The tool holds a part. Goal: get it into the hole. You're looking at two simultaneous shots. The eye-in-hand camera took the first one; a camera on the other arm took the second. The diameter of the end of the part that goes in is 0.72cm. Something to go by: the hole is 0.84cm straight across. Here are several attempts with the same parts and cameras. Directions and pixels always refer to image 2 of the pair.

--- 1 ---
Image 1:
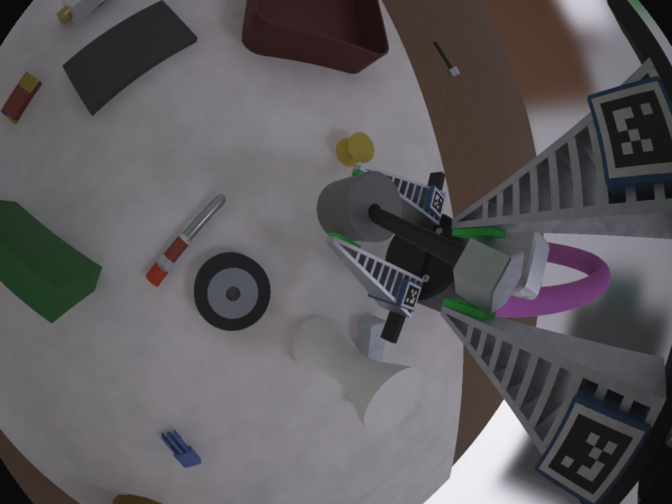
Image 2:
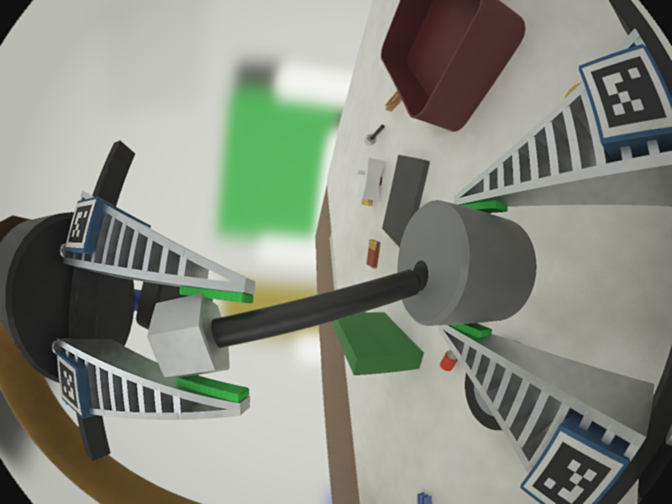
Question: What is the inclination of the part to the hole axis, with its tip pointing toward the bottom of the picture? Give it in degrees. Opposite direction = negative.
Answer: -18

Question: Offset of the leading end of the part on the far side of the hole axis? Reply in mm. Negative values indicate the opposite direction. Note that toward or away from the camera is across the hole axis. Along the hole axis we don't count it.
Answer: 0

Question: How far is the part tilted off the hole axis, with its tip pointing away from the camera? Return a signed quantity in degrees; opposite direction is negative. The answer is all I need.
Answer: 1

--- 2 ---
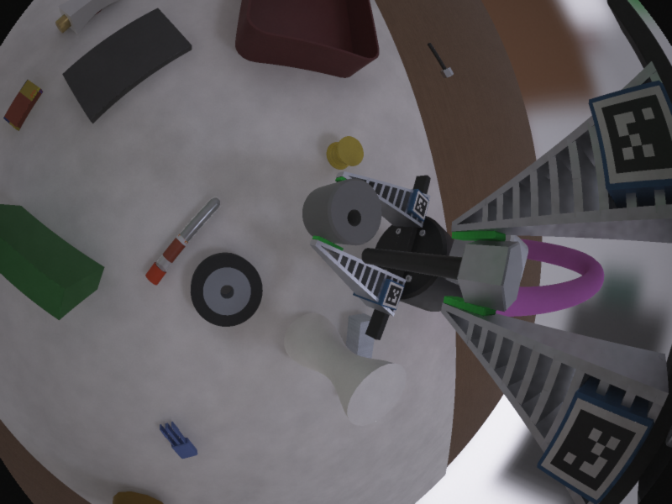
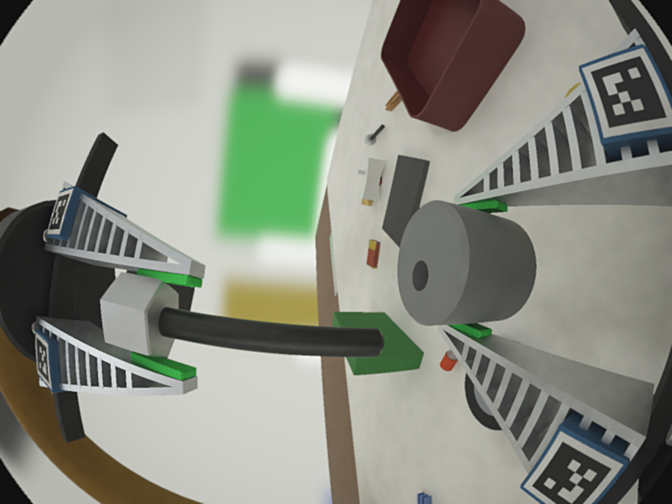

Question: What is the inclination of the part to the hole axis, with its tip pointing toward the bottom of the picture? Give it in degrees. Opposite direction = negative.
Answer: 1

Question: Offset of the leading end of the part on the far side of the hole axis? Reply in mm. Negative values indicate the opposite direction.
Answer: -1

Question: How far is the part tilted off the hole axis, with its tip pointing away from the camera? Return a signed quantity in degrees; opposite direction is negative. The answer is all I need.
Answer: 0
